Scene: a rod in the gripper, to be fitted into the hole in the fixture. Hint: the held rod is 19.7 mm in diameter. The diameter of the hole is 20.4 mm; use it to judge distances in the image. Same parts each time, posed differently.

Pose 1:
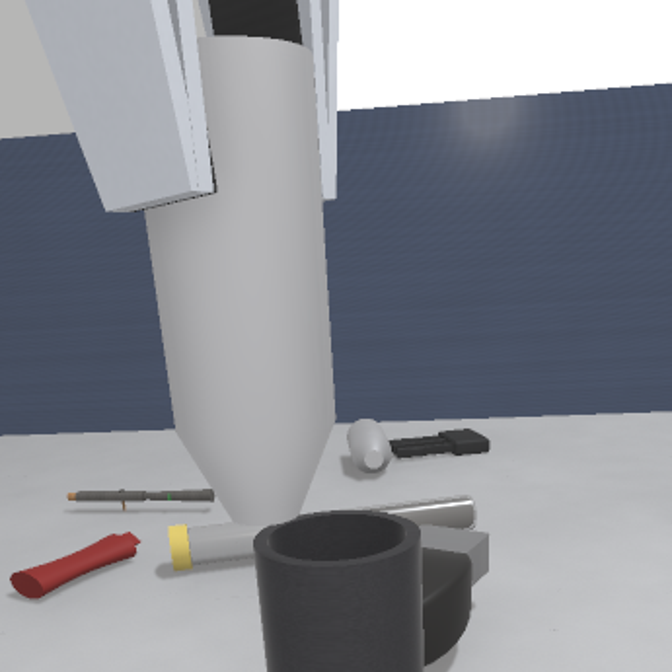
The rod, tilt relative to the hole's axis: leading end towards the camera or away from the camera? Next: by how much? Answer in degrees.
0°
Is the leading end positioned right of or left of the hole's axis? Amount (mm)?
9.5 mm left
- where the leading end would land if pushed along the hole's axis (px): (270, 565)

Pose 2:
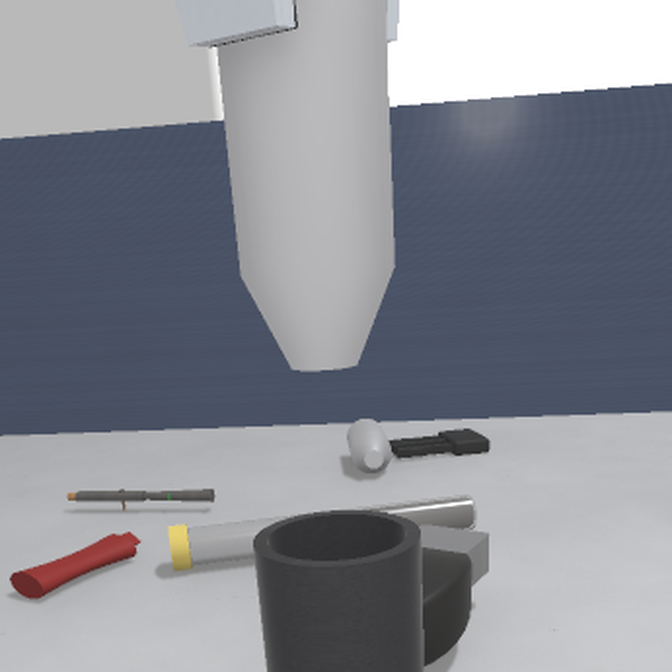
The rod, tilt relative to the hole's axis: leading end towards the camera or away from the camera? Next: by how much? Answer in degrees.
0°
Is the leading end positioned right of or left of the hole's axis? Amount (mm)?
0.1 mm left
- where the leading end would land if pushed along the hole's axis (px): (335, 536)

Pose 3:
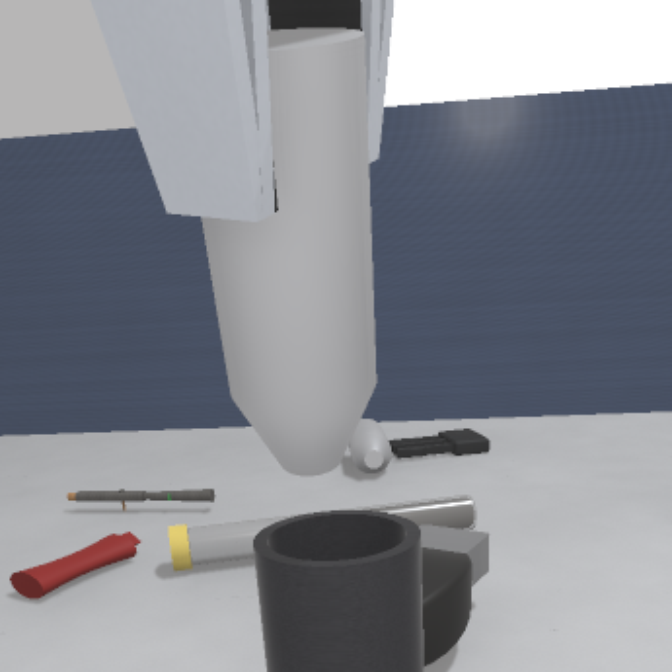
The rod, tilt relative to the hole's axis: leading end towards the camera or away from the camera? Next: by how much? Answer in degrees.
17° away
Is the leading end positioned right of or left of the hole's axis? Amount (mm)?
2.9 mm left
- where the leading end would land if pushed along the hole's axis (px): (316, 529)

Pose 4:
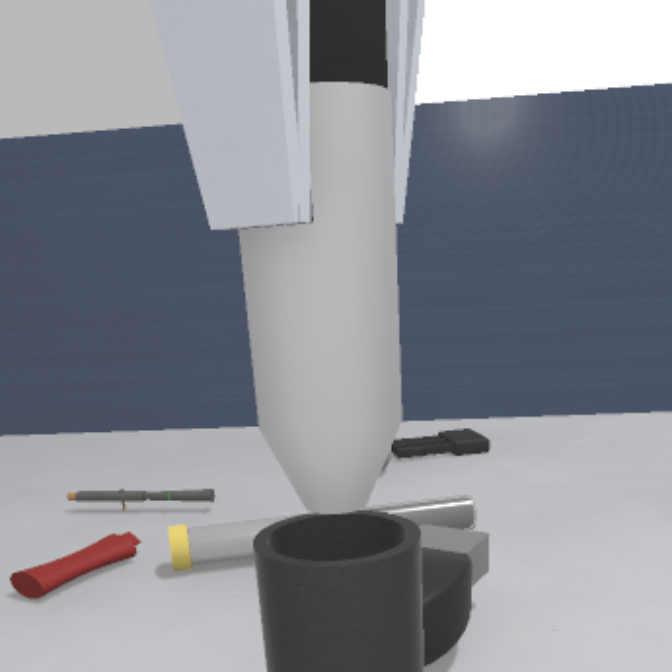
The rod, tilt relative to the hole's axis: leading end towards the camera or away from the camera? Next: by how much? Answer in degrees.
0°
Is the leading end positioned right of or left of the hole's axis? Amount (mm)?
0.2 mm right
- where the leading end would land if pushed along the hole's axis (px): (338, 535)

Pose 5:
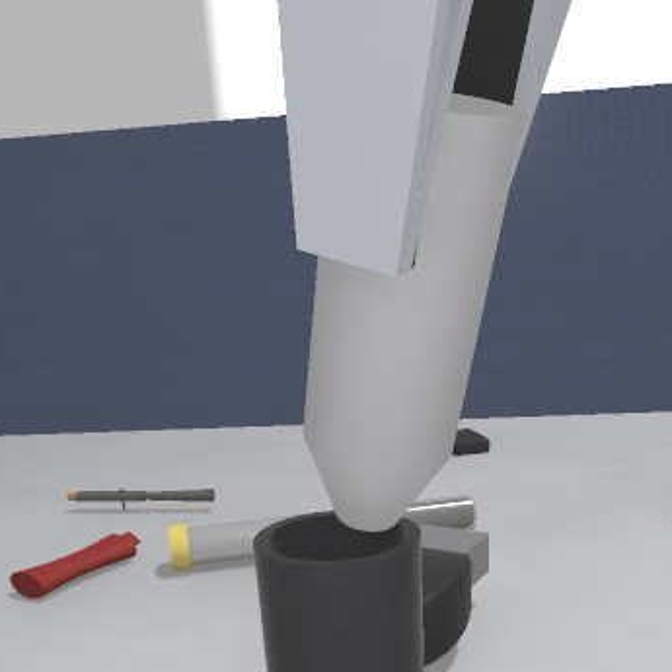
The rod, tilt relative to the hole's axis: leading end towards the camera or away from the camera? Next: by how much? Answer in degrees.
15° away
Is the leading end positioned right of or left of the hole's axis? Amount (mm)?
4.5 mm right
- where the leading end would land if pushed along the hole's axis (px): (368, 540)
